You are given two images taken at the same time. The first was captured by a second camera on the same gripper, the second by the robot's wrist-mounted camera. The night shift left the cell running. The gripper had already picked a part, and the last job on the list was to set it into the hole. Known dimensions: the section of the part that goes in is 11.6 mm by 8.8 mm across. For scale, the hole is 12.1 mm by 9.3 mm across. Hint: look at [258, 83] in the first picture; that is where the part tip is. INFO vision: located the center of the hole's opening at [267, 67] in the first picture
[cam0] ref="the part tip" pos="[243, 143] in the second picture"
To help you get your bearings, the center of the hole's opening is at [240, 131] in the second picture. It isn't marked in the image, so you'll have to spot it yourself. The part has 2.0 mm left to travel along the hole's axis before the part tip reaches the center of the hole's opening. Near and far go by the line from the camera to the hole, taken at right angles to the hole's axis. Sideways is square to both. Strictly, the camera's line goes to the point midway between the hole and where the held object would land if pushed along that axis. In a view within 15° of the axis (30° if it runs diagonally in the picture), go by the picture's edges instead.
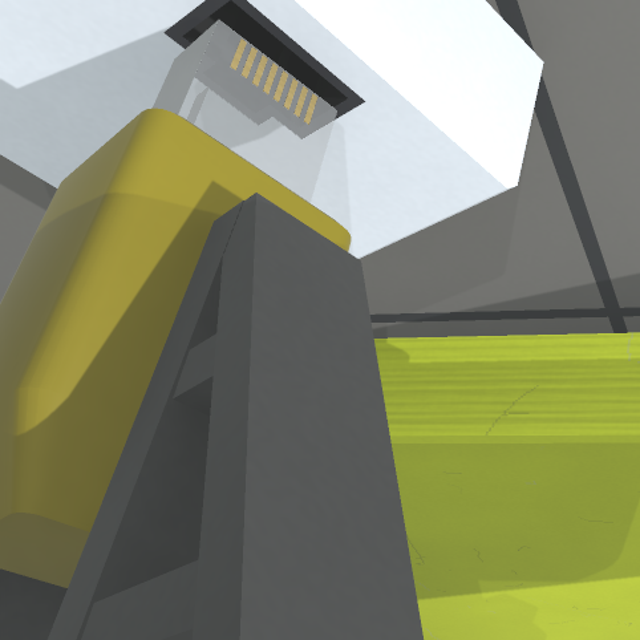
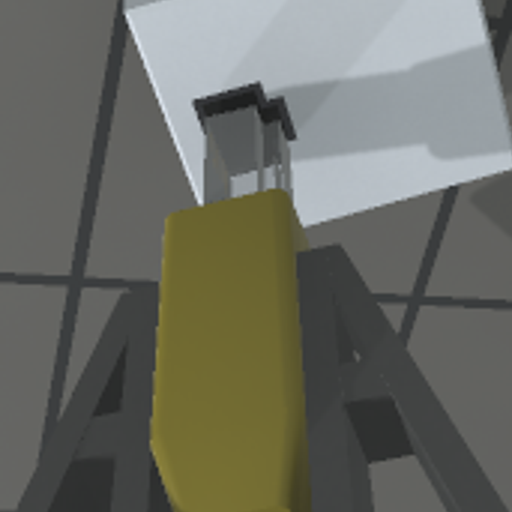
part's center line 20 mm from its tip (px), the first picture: [194, 258]
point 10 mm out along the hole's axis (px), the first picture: [232, 150]
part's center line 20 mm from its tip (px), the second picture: [246, 289]
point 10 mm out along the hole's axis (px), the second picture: [247, 195]
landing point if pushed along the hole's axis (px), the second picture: [242, 131]
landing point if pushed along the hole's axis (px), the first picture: [265, 68]
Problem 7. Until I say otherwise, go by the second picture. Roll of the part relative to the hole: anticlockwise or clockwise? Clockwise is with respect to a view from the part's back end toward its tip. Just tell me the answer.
anticlockwise
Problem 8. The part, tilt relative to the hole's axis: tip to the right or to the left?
right
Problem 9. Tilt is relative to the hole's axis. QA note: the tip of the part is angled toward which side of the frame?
Right
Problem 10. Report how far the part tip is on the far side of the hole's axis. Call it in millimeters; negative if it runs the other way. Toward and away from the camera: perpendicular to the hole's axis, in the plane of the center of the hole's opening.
0
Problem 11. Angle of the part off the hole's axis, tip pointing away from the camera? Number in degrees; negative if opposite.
0
